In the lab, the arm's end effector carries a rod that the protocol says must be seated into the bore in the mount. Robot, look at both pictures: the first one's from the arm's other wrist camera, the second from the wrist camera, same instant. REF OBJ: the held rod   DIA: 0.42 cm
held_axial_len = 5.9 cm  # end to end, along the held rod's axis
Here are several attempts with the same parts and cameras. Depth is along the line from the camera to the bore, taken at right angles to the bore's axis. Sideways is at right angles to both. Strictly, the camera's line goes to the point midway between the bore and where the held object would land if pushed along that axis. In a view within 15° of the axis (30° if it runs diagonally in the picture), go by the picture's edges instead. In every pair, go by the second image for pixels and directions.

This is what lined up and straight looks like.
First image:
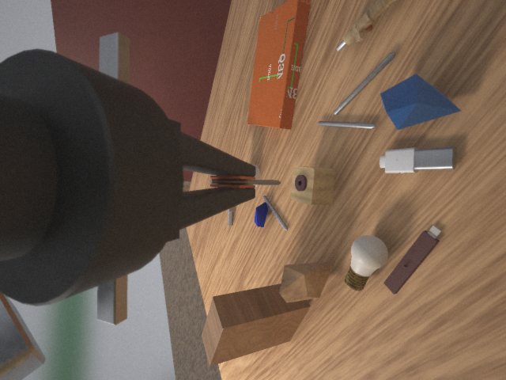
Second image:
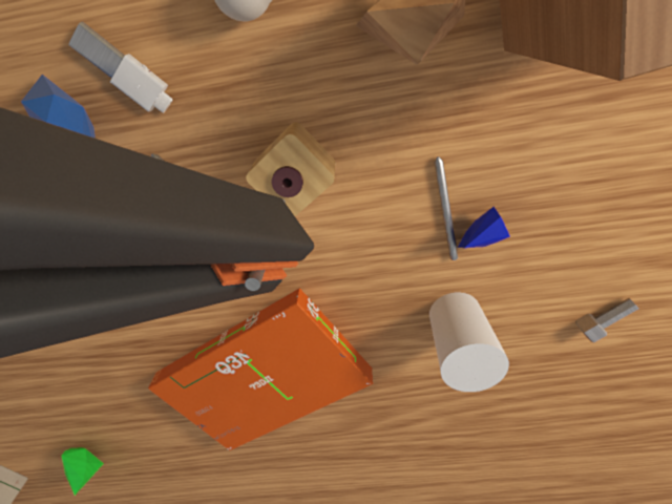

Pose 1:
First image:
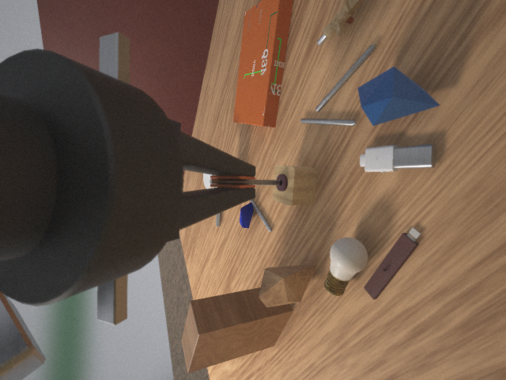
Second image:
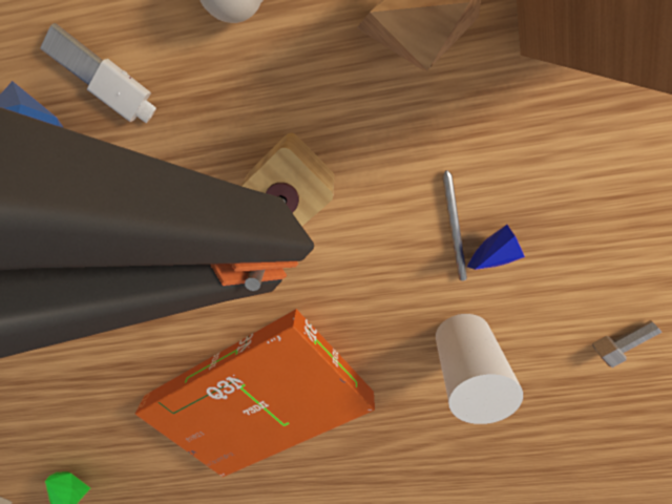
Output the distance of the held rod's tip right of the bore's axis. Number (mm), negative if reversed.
0.0

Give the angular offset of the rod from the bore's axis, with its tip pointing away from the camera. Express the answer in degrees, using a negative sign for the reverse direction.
0

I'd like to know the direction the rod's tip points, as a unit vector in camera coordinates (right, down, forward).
[0.02, -0.50, 0.86]

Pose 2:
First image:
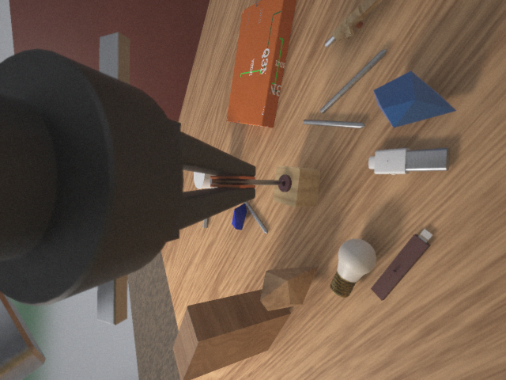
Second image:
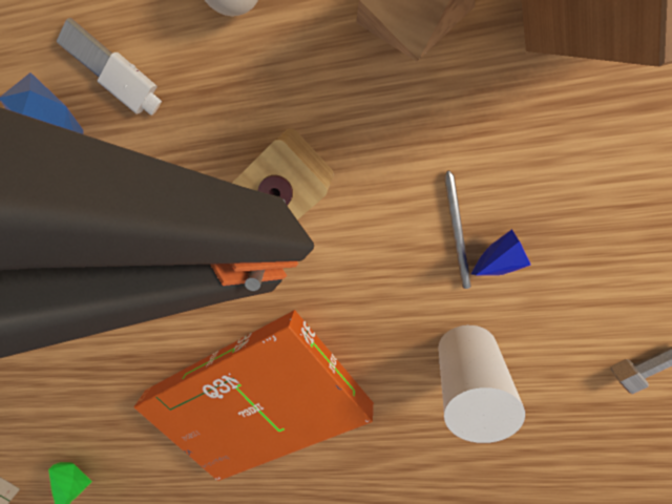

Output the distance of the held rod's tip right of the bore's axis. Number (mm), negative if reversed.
+2.5

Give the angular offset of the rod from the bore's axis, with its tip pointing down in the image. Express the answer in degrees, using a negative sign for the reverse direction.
-3

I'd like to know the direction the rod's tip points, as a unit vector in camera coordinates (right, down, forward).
[0.02, -0.50, 0.86]

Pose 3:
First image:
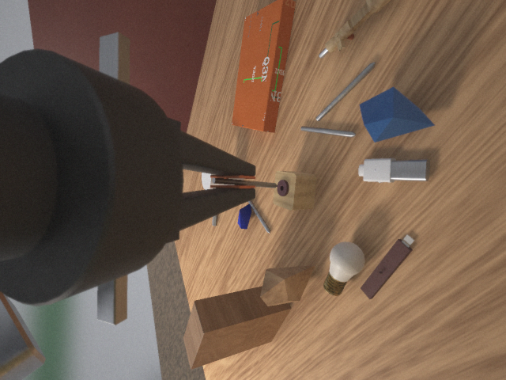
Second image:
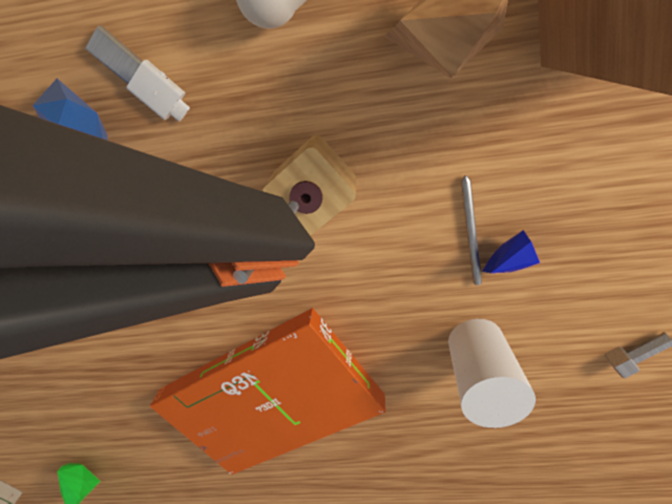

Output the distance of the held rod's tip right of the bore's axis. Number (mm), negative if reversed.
-3.3

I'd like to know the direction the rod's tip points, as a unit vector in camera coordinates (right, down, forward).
[0.17, -0.45, 0.88]

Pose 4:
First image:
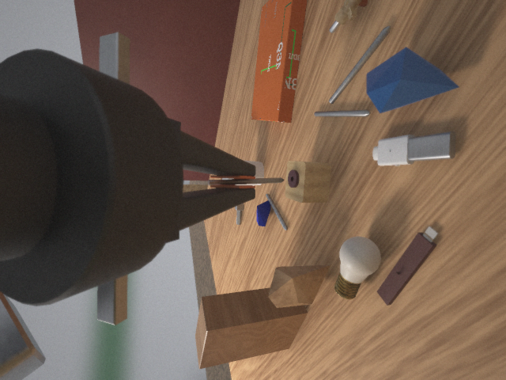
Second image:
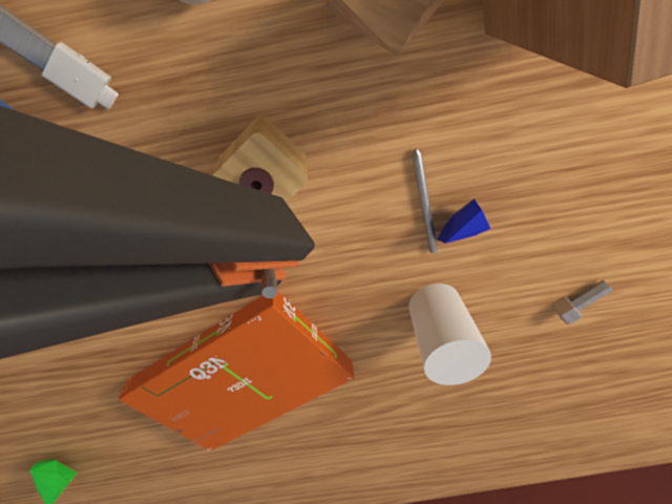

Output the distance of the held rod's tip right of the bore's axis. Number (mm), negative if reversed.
+3.7

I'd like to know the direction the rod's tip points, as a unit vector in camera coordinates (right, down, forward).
[-0.16, -0.58, 0.80]
